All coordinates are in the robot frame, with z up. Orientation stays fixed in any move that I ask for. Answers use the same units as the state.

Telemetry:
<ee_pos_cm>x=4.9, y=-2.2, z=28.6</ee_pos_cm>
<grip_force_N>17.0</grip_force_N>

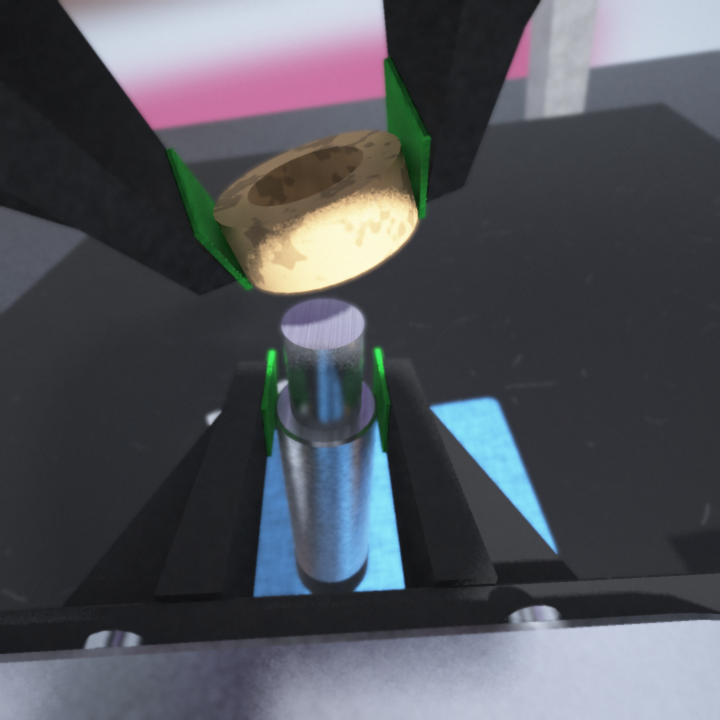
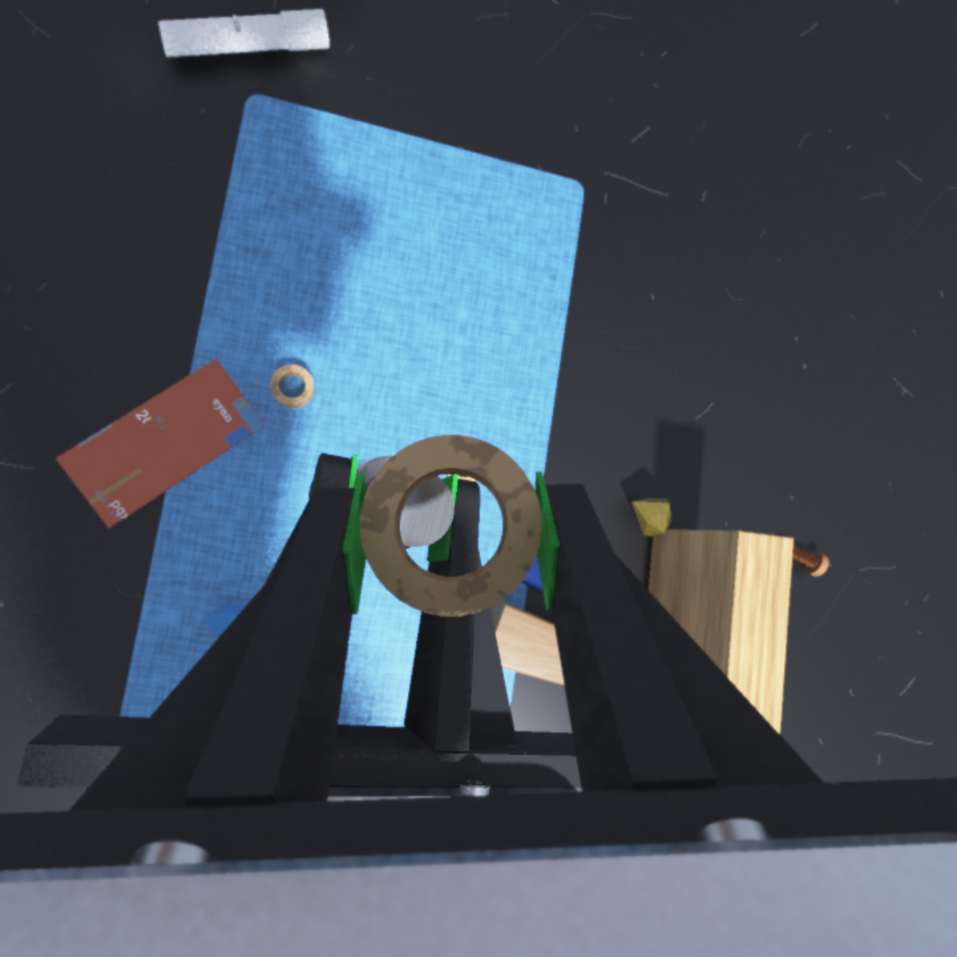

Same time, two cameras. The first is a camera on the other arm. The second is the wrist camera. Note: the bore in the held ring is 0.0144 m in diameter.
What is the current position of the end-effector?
x=4.9, y=-2.2, z=28.6
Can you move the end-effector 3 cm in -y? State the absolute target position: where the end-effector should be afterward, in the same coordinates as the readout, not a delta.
x=4.9, y=-5.2, z=28.6
